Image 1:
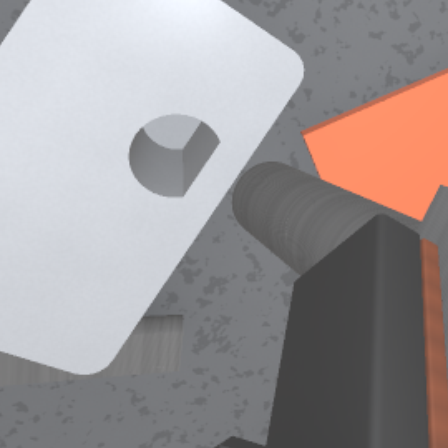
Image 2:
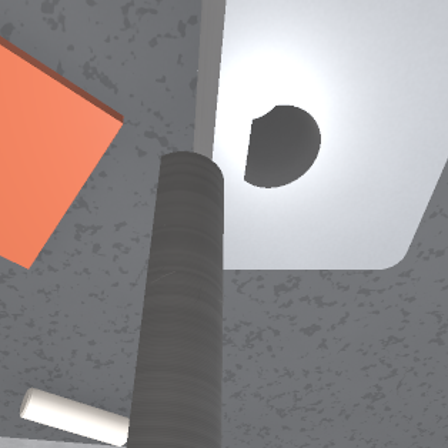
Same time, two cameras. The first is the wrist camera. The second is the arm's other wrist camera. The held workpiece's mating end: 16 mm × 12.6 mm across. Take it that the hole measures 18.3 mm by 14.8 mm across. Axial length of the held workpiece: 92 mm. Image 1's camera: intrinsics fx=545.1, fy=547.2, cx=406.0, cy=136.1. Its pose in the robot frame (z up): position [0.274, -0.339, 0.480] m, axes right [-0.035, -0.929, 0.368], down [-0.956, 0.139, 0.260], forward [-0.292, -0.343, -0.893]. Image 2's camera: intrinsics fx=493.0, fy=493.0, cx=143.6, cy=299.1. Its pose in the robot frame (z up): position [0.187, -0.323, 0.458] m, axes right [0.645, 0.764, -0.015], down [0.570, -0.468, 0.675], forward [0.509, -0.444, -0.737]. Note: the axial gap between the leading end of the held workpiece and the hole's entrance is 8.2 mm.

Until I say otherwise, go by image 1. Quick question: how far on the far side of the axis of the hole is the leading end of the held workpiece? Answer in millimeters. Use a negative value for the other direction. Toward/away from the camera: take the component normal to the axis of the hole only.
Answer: 10.6
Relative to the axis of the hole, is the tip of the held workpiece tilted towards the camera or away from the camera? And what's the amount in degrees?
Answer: away, 6°
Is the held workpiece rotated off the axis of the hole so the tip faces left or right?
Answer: left
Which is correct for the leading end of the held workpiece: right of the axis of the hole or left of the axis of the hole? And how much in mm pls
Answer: right, 16.4 mm
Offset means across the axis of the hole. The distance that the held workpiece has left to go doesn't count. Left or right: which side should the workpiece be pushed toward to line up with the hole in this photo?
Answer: left
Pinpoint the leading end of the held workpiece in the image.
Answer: [269, 198]
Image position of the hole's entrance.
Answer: [177, 156]
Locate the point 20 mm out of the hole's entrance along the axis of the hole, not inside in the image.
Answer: [176, 189]
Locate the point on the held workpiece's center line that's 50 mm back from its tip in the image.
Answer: [394, 274]
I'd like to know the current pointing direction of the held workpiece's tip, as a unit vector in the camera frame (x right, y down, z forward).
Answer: [-0.55, -0.11, 0.83]
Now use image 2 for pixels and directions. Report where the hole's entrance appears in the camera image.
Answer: [275, 148]
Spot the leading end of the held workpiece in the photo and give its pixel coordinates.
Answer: [183, 183]
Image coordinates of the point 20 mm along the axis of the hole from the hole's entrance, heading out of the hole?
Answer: [296, 199]
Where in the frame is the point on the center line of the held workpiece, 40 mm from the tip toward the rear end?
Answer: [170, 362]
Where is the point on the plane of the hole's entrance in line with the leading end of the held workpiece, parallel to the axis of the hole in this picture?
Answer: [182, 164]
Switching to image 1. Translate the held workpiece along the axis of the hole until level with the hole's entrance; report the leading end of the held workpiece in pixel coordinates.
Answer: [264, 185]
